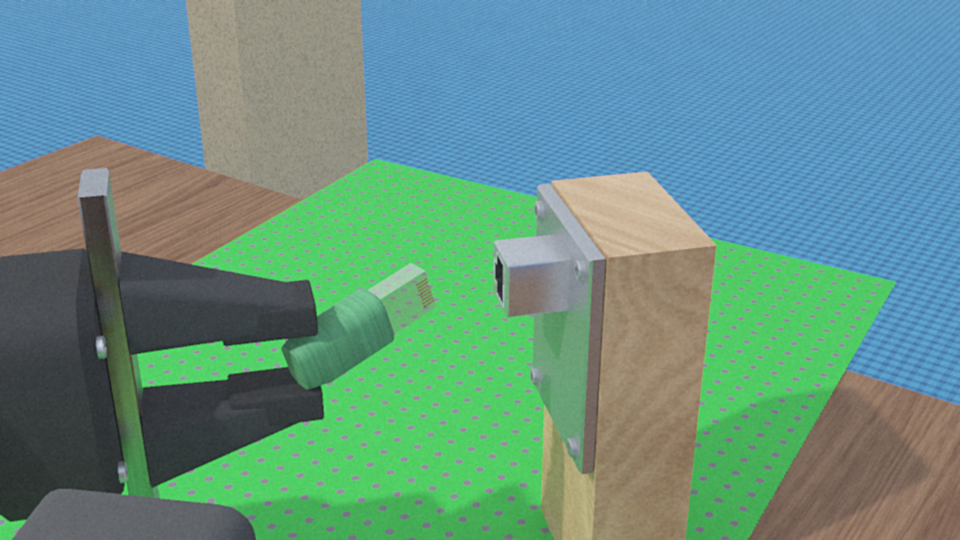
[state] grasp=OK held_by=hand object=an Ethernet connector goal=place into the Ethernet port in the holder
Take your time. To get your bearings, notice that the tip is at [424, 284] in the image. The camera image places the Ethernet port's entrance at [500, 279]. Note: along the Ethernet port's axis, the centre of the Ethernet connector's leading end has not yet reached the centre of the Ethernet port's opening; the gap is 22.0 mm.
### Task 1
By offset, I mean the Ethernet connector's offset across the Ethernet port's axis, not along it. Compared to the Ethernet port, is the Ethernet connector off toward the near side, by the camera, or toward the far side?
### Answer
Toward the near side, 7.8 mm.
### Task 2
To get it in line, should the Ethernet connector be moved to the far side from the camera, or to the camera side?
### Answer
To the far side from the camera, 7.8 mm.
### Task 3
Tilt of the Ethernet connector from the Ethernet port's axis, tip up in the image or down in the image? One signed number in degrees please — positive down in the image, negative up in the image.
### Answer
-24.3
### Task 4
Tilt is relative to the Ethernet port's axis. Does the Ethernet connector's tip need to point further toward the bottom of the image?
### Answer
Yes
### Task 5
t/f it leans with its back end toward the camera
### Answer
true
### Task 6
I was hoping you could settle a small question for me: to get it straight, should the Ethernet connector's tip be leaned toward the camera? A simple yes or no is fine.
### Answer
Yes
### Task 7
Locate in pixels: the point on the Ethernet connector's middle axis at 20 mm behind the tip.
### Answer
[362, 324]
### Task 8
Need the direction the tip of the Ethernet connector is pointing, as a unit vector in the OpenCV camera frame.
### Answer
[0.76, -0.50, 0.41]
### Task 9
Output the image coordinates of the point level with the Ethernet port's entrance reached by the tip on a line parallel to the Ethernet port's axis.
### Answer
[506, 275]
